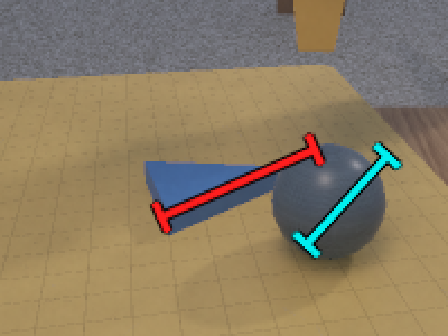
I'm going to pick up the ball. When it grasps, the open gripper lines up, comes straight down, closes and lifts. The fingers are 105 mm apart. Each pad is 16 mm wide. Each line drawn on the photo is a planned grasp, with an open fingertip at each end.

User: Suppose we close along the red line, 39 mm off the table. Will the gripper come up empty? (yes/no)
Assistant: yes
